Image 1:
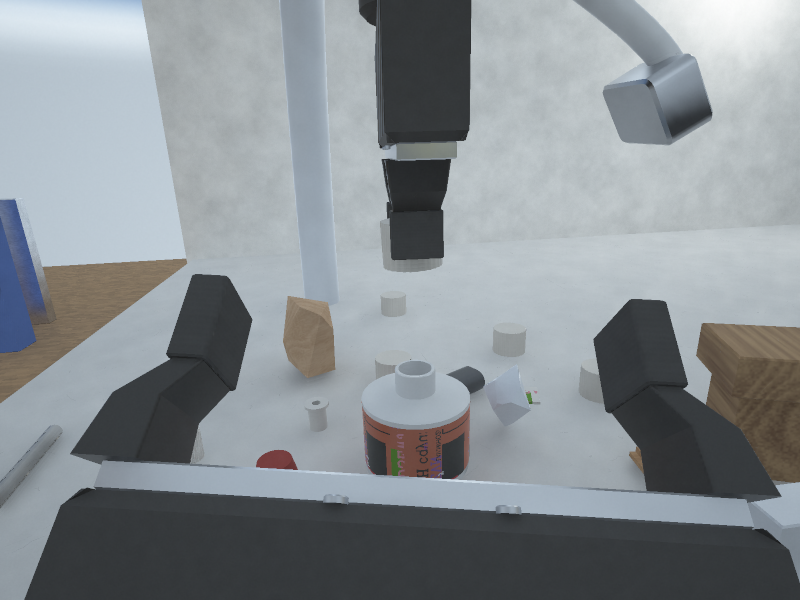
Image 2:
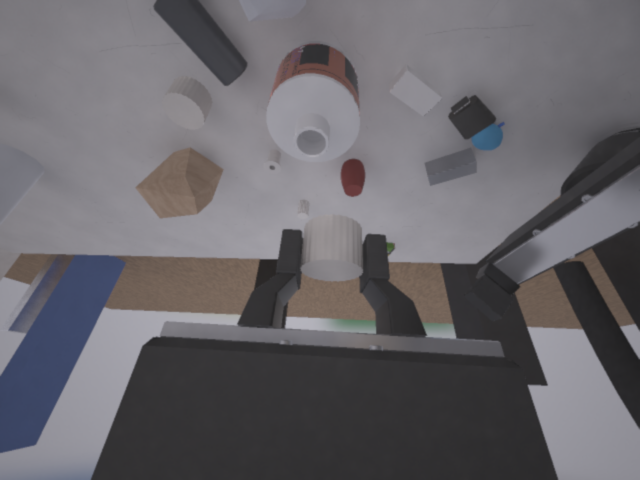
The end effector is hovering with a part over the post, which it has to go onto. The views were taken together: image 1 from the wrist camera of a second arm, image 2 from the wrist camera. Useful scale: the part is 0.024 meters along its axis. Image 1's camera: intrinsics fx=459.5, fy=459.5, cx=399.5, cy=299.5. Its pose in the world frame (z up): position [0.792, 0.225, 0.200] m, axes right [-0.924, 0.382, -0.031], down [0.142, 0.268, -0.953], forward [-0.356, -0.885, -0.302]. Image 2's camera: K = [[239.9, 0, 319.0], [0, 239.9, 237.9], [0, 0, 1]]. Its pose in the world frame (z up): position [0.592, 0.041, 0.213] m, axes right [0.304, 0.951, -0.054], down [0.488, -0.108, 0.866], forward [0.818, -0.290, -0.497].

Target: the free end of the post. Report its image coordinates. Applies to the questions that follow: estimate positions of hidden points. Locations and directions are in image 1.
(414, 367)
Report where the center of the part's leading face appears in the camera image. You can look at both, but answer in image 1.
(412, 264)
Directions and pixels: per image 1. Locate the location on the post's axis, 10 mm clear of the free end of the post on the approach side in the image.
(414, 352)
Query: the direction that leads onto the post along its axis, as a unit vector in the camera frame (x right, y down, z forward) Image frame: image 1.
[0.03, 0.95, 0.30]
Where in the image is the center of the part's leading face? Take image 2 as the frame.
(332, 230)
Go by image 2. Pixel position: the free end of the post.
(311, 143)
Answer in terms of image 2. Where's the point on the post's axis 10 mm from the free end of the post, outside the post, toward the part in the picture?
(310, 153)
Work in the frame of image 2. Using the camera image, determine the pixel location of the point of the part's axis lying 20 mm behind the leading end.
(331, 264)
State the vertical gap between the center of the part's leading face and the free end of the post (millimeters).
67.2 mm
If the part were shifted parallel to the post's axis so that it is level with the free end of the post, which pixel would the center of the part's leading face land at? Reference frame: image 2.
(335, 146)
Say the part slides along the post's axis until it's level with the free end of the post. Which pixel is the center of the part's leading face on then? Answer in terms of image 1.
(415, 380)
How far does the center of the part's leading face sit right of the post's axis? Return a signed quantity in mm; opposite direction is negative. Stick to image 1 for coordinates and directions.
0.2
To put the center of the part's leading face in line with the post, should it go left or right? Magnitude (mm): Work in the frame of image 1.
left, 0.2 mm
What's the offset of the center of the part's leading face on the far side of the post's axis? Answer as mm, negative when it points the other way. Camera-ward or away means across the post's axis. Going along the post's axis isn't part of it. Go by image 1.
-16.4
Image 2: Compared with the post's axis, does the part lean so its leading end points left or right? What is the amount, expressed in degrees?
0 degrees
